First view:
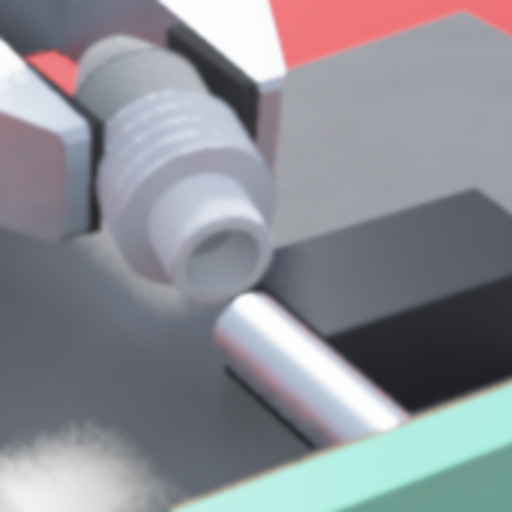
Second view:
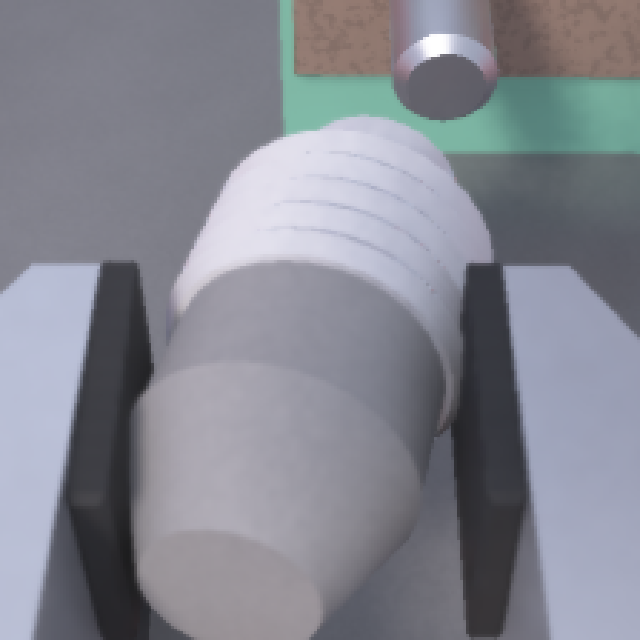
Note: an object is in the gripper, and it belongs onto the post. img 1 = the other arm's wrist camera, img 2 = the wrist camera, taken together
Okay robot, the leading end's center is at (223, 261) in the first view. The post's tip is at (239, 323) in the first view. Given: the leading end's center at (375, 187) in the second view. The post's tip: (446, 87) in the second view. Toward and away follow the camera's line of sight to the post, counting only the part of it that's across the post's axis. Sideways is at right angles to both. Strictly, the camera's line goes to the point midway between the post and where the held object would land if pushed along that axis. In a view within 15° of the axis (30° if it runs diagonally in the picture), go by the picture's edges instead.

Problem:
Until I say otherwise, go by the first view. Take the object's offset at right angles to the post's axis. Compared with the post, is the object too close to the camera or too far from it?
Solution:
Too far
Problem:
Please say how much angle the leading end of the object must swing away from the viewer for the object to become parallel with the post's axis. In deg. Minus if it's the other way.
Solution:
4
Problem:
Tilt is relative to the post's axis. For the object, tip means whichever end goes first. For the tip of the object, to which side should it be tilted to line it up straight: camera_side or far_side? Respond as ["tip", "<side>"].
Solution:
["tip", "far_side"]
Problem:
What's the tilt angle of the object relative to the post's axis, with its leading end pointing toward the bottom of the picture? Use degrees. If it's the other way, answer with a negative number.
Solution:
14
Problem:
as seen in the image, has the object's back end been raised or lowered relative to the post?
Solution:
it's been raised.
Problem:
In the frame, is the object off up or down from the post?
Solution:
up
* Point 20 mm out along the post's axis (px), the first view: (150, 245)
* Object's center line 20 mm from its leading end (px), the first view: (169, 168)
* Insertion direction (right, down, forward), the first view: [0.58, 0.57, -0.59]
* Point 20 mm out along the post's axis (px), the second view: (459, 245)
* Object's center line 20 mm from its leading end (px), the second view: (319, 345)
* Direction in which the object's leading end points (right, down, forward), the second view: [0.20, -0.66, 0.72]
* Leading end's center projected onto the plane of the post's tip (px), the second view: (373, 89)
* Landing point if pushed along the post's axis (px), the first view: (282, 311)
